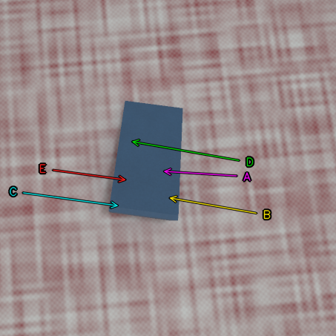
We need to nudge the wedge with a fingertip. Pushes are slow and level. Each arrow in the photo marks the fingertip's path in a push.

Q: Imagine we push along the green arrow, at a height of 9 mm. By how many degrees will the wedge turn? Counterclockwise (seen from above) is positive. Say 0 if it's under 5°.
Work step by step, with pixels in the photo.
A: The push goes from (239, 160) to (132, 141).
In the photo, it goes mostly left.
The center of mass is at (146, 172).
The push's line passes above the center of mass.
Pushing left, above the center of mass, turns it counterclockwise.
Answer: 54
